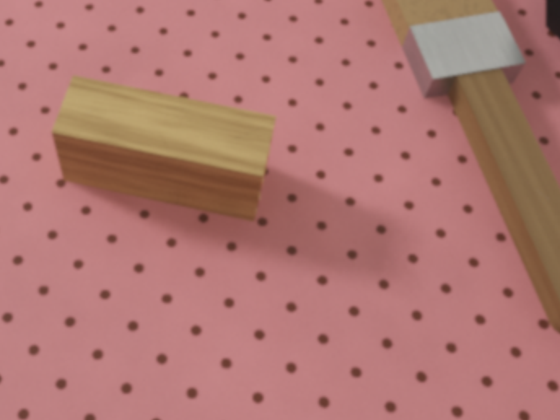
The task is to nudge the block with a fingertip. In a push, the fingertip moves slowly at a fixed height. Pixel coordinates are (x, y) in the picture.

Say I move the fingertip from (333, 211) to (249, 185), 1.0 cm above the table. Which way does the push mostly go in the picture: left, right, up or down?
left

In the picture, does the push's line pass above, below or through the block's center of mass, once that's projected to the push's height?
Through it

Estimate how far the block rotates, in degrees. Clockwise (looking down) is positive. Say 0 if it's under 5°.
0
